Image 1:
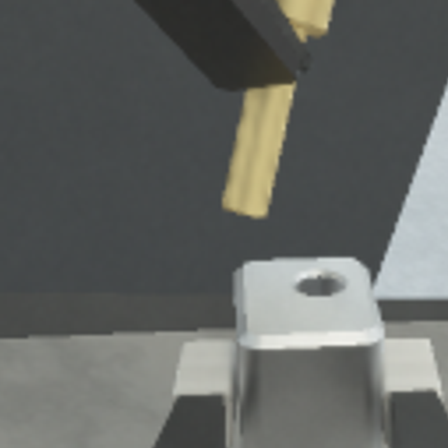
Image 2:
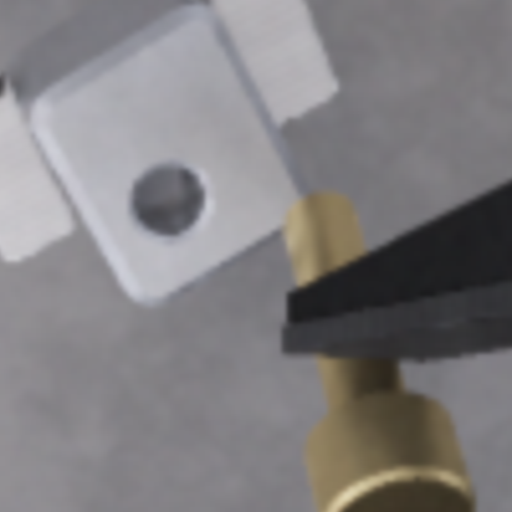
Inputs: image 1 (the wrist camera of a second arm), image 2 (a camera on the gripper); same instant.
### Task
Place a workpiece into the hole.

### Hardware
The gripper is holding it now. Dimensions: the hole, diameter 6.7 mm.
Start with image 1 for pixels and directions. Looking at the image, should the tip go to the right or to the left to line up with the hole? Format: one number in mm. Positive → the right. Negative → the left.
11
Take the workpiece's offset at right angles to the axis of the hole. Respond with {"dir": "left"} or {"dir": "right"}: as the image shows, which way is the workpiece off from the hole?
{"dir": "left"}
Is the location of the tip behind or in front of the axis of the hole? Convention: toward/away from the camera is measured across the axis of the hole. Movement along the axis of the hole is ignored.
Behind
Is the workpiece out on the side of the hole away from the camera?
Yes
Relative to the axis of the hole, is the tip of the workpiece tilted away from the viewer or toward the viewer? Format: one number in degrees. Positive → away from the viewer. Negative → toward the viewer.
-23
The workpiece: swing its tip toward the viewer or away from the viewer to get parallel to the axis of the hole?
Away
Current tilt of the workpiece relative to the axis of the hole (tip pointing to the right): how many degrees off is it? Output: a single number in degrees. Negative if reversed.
-13
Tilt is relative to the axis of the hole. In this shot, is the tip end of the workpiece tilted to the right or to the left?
It's tilted to the left.
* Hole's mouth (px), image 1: (319, 282)
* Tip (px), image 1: (243, 213)
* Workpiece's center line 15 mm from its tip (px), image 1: (266, 109)
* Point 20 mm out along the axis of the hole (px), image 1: (319, 151)
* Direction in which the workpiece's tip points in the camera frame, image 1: [-0.22, 0.97, 0.06]
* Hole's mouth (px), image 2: (171, 202)
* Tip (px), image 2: (318, 216)
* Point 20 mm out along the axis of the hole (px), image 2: (217, 262)
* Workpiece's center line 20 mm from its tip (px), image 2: (361, 377)
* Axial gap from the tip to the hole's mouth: 9 mm
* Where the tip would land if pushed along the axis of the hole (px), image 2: (293, 192)
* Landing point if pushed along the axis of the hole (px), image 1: (245, 268)
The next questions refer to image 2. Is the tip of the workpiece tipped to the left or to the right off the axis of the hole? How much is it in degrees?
1° right
